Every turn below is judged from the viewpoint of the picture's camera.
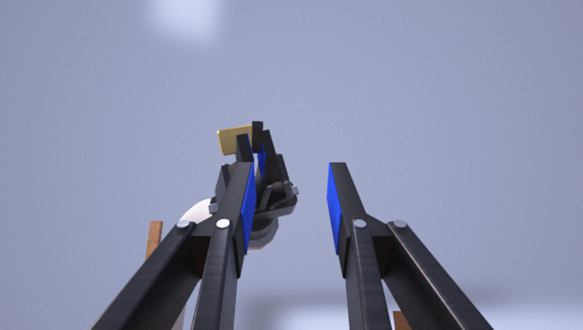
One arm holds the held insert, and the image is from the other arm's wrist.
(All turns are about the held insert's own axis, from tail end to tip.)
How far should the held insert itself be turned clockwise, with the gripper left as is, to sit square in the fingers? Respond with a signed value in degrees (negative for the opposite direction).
-14
